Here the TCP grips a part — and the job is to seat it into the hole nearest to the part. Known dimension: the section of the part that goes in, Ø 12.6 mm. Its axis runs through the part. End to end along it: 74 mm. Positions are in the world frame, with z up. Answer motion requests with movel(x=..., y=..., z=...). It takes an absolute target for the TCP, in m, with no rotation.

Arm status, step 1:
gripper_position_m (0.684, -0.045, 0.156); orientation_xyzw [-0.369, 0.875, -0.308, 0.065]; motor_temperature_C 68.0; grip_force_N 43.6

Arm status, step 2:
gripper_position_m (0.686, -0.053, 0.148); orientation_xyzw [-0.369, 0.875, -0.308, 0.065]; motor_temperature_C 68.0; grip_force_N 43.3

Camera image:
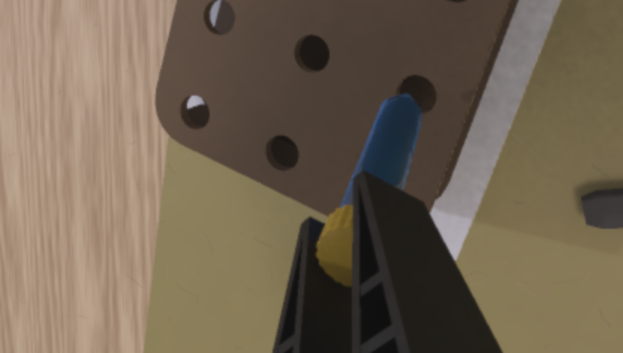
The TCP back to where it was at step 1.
movel(x=0.684, y=-0.045, z=0.156)

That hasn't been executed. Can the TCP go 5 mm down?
movel(x=0.686, y=-0.053, z=0.143)
